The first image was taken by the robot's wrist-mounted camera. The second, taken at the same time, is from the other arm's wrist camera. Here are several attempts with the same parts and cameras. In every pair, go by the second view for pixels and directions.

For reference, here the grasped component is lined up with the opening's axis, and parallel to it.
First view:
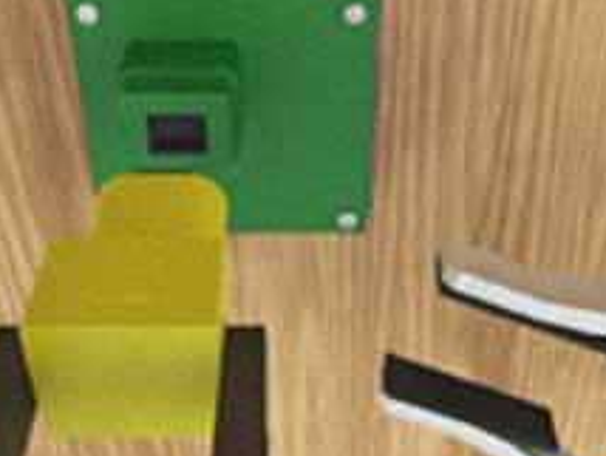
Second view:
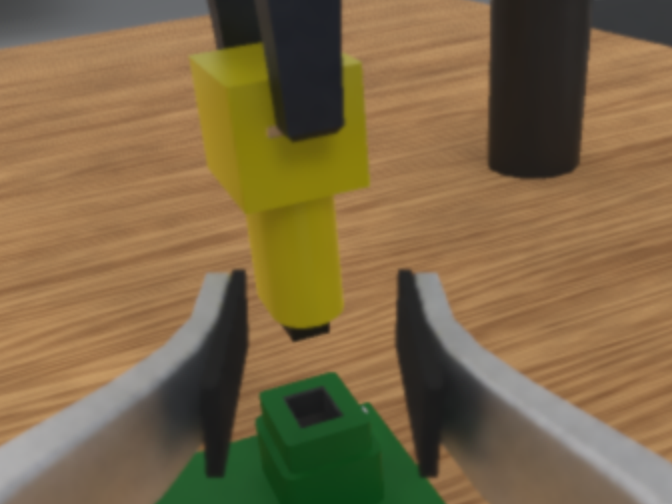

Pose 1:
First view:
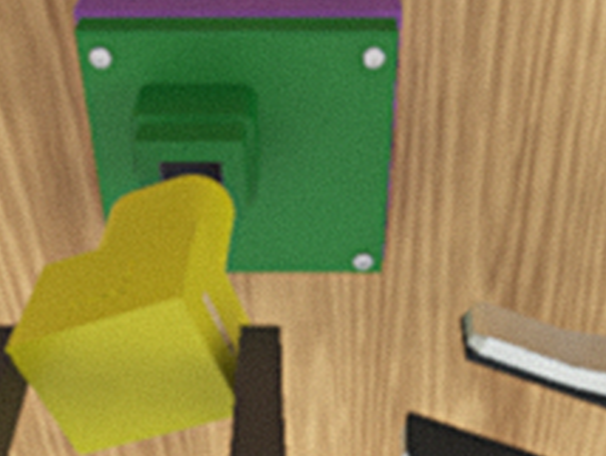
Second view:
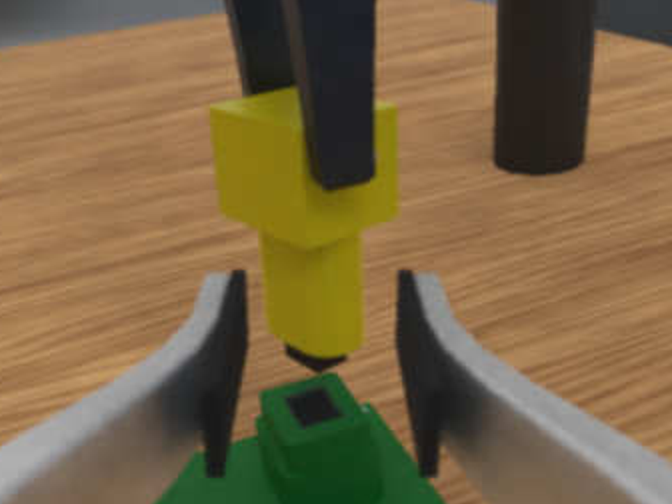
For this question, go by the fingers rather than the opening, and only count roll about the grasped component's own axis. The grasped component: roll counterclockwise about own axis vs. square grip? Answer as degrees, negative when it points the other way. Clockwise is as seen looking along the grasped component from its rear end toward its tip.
20

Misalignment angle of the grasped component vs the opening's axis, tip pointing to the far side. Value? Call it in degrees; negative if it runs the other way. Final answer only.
-3

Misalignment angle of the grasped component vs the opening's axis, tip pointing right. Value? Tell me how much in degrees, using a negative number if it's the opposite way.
-3

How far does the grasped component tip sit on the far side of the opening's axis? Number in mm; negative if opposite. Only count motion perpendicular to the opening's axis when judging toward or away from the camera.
2.8

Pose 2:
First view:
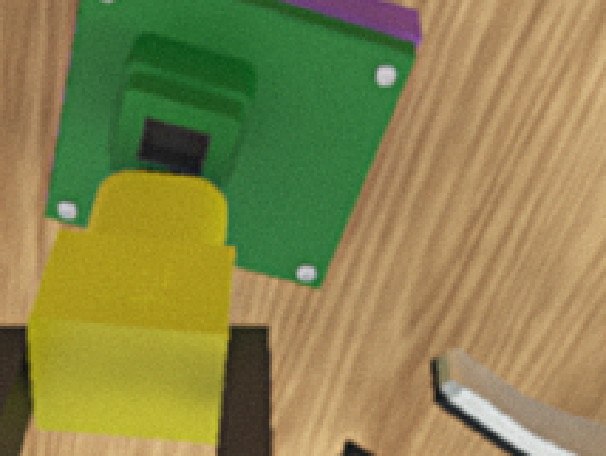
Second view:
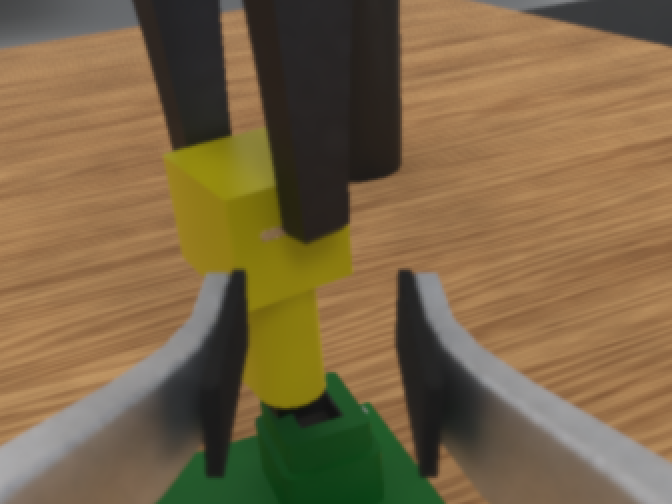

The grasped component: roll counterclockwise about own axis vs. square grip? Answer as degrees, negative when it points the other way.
-7

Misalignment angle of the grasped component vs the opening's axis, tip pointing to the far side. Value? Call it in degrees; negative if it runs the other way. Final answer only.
2

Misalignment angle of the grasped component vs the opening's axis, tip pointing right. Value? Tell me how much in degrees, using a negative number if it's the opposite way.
0

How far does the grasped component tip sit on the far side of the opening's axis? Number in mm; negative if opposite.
-2.4

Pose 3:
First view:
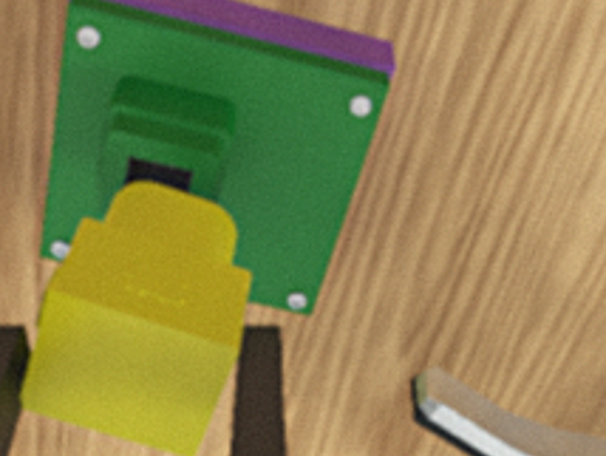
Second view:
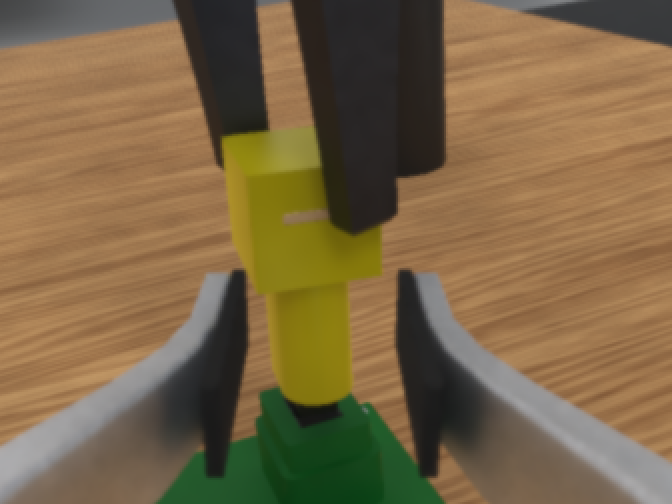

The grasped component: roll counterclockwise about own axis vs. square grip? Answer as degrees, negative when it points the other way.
-20

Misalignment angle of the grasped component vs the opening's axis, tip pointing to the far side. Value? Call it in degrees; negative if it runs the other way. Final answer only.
-3

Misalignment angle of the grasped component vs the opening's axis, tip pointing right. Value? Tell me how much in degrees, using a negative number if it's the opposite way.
-3

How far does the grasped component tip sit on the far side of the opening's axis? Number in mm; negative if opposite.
-5.7
